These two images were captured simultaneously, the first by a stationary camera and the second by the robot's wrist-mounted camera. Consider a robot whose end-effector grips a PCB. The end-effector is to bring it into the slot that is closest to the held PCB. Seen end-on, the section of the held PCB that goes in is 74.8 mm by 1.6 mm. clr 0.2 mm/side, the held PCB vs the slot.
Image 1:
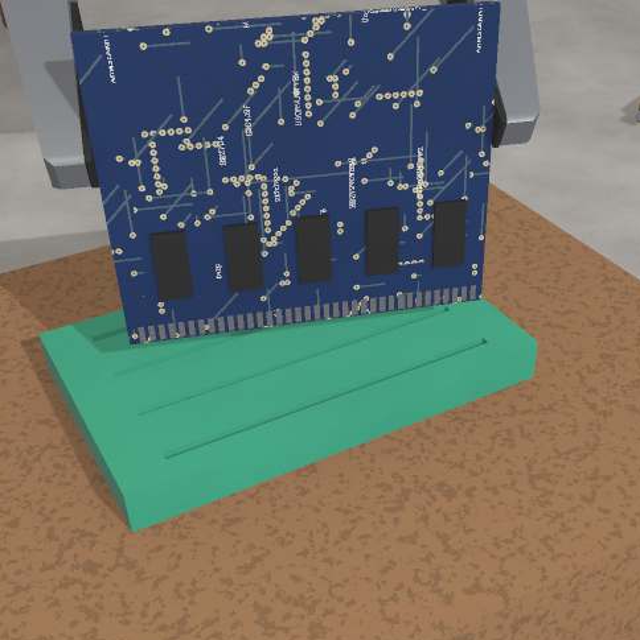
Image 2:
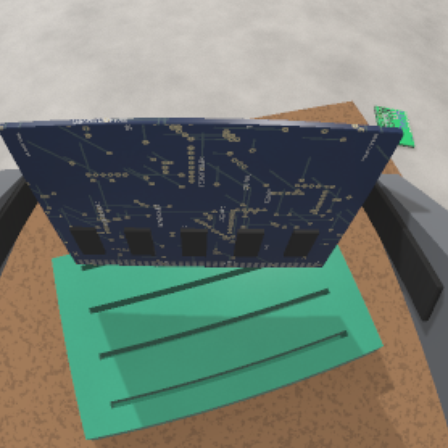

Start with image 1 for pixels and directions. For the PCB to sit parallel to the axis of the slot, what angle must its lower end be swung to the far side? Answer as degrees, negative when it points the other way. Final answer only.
+1.5
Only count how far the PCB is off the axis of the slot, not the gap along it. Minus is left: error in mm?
2 mm
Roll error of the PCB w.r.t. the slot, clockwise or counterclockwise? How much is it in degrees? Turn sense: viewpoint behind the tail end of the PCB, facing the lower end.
clockwise, 17.3°
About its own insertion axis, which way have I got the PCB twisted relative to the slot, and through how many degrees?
Clockwise, through 17.3 degrees.
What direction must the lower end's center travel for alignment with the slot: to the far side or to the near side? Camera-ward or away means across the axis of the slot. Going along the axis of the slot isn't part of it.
far side
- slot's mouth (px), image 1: [303, 356]
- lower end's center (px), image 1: [310, 320]
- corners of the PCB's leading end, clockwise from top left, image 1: [137, 340], [471, 297], [474, 301], [137, 344]
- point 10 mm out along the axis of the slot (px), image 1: [301, 318]
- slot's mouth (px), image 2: [204, 281]
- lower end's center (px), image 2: [199, 264]
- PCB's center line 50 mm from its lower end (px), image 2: [200, 163]
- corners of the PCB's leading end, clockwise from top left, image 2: [81, 259], [316, 262], [317, 267], [81, 264]
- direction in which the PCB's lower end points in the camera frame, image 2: [0.00, 0.49, 0.87]
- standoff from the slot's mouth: 10 mm
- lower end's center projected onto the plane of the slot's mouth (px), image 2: [198, 277]
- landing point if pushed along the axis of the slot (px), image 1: [312, 358]
